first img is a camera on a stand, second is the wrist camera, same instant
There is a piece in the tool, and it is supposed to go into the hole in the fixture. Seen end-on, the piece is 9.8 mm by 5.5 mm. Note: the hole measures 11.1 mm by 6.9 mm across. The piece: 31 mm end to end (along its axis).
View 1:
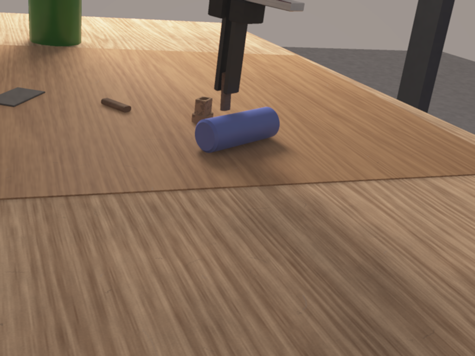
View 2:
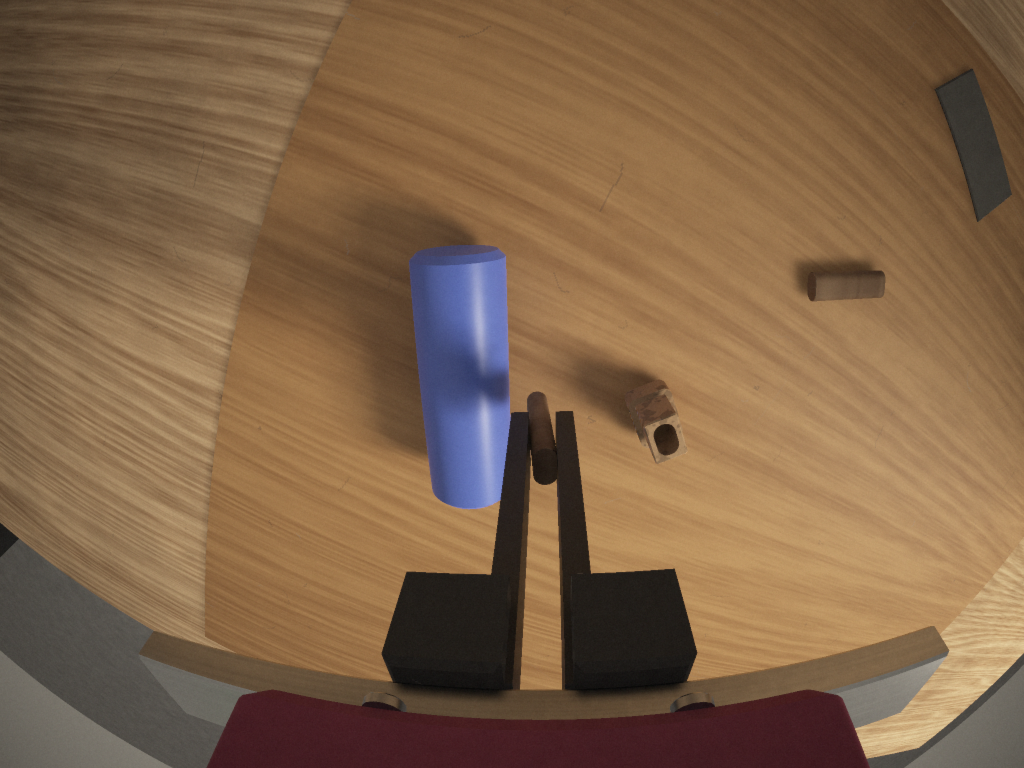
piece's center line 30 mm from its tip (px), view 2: (545, 464)
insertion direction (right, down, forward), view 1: [-0.10, 0.91, 0.39]
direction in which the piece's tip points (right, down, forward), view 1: [-0.06, 0.92, 0.38]
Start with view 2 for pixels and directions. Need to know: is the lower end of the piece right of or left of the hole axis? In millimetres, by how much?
left, 32.9 mm
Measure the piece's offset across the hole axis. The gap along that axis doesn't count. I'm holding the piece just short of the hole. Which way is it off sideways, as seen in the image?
Left.
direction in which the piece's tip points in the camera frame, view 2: [-0.01, -0.38, 0.93]
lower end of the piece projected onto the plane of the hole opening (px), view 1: (225, 112)
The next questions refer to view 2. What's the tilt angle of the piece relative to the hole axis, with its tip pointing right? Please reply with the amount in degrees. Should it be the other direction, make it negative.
-2.6
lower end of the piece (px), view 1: (225, 109)
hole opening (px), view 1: (204, 98)
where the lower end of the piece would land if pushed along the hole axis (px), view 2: (537, 404)
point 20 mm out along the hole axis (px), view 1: (205, 76)
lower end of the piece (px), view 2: (537, 407)
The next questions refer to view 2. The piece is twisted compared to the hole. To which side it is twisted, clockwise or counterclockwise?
Clockwise
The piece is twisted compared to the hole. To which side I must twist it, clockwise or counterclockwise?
Counterclockwise
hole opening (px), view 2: (666, 439)
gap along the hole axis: 1.9 mm
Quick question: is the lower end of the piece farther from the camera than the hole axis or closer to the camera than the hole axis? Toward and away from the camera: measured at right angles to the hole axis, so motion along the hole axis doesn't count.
closer
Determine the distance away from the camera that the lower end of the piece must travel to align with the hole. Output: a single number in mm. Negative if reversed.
23.5
